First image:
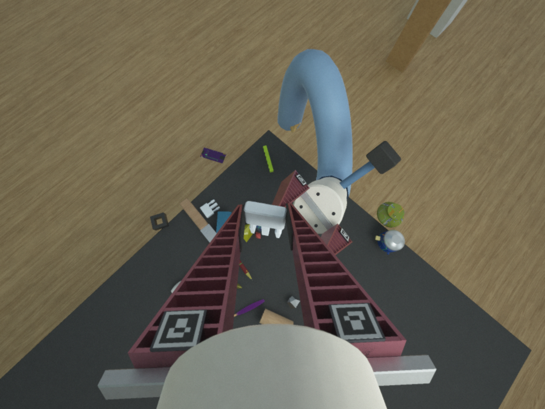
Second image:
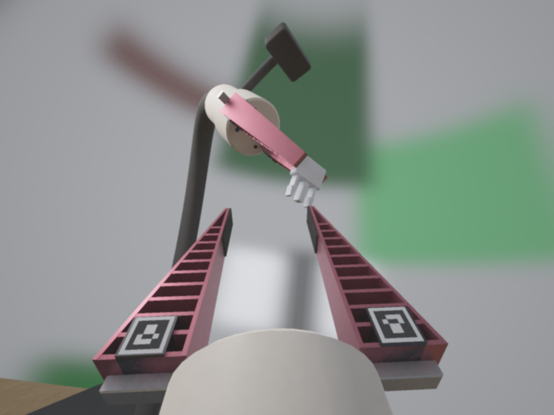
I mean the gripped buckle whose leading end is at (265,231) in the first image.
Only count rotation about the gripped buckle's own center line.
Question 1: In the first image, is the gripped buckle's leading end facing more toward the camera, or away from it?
away
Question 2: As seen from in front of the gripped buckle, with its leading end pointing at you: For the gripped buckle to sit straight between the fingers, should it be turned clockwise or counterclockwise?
clockwise
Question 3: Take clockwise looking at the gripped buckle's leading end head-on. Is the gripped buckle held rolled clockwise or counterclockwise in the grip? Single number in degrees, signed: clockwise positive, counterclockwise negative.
-14
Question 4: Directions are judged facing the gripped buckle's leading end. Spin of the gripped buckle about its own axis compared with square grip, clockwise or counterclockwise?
counterclockwise
